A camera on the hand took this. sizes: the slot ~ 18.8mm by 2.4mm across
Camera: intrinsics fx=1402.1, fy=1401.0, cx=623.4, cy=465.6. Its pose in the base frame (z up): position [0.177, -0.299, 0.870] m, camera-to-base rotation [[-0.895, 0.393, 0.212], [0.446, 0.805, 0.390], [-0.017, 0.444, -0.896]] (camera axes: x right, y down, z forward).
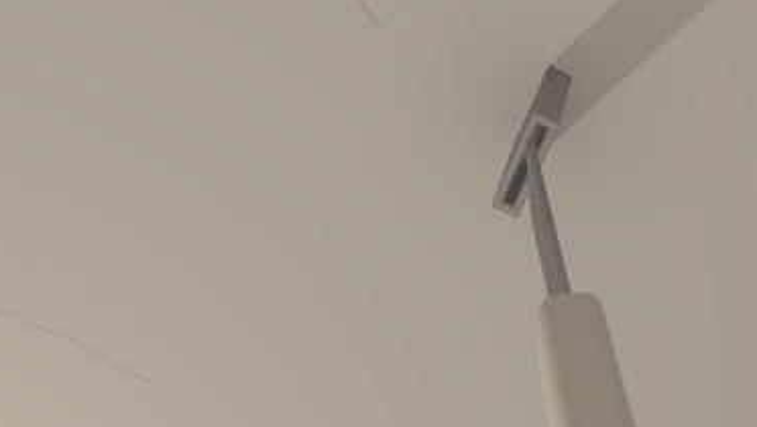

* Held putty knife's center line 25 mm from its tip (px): [542, 222]
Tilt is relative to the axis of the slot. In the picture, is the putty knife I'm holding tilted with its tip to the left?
Yes
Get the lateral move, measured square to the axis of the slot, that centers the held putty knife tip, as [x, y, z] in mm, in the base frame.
[5.1, 4.5, 0.0]
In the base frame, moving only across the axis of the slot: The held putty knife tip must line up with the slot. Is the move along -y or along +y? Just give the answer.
+y
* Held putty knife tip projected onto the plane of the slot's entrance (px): [536, 137]
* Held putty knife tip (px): [528, 162]
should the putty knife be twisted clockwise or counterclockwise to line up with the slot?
clockwise
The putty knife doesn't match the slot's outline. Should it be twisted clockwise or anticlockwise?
clockwise
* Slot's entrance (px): [524, 166]
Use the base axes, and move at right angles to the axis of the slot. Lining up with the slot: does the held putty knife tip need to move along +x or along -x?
+x
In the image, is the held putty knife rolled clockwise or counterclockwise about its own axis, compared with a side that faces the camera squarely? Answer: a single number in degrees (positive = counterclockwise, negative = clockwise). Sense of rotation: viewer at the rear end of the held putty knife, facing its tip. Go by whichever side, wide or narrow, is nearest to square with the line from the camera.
-9
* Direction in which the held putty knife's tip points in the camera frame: [-0.16, -0.61, 0.77]
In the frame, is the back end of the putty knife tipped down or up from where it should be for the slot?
down
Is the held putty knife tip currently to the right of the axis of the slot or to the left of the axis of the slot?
Right
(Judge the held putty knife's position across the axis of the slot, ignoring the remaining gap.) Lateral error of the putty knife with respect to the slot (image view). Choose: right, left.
Right
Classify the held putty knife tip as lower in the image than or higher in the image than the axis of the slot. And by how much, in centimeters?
0.63 cm higher
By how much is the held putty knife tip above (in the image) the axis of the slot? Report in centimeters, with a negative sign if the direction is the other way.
0.63
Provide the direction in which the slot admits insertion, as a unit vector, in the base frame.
[0.00, 0.00, -1.00]
